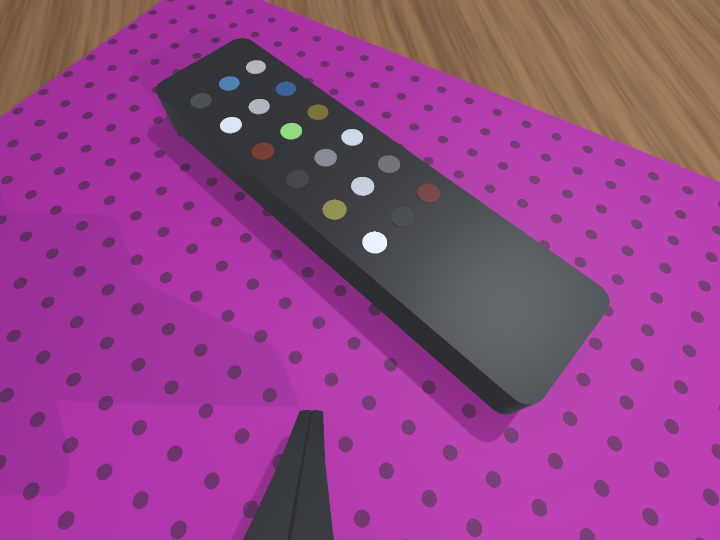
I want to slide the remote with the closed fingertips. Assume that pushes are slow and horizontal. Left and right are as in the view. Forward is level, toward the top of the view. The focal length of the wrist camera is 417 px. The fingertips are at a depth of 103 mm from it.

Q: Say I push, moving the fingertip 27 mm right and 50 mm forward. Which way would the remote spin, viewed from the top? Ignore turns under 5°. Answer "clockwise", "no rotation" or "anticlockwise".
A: anticlockwise

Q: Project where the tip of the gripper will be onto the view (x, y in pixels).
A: (412, 247)

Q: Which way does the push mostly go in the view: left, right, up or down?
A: up

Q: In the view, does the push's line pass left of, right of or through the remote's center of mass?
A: Right of it

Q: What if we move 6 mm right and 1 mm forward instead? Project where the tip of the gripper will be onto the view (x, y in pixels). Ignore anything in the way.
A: (337, 415)

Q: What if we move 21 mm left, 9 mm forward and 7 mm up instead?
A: (226, 376)
